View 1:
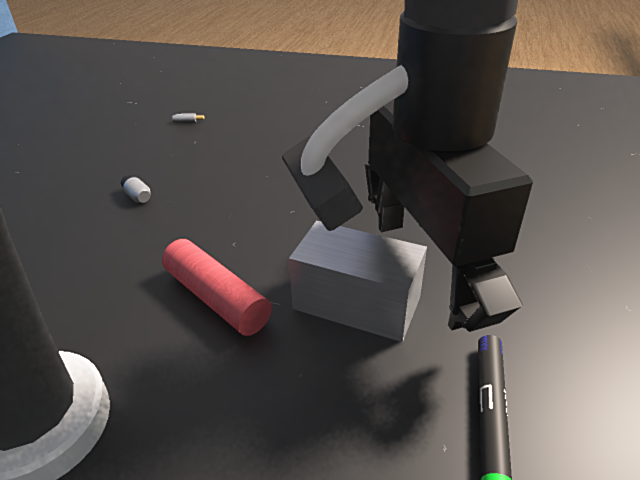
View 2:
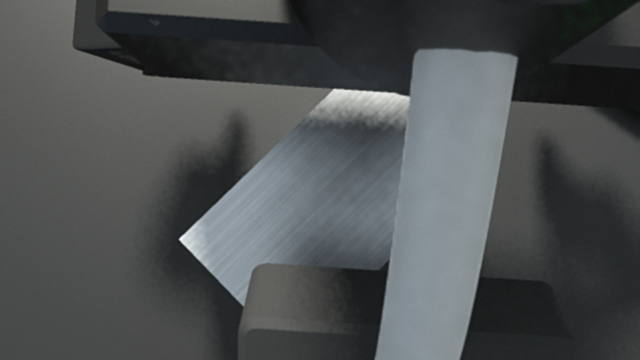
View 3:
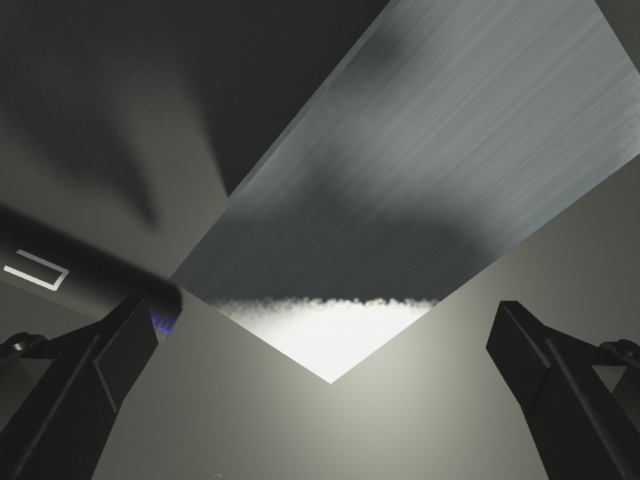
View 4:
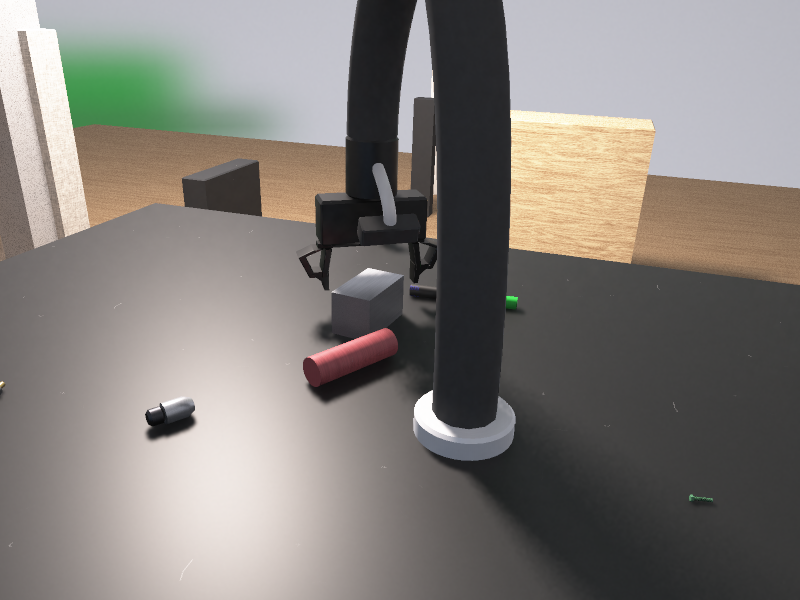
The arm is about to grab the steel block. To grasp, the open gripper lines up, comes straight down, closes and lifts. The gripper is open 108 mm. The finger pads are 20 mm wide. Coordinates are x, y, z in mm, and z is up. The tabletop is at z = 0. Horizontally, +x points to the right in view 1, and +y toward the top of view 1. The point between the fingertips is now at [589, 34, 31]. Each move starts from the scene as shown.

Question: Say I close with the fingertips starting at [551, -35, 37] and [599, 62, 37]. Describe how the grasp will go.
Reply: It swings in the fingers, since they grip too far from its center of mass.

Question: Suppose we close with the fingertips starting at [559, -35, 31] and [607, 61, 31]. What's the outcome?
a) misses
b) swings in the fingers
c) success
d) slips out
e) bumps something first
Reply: b
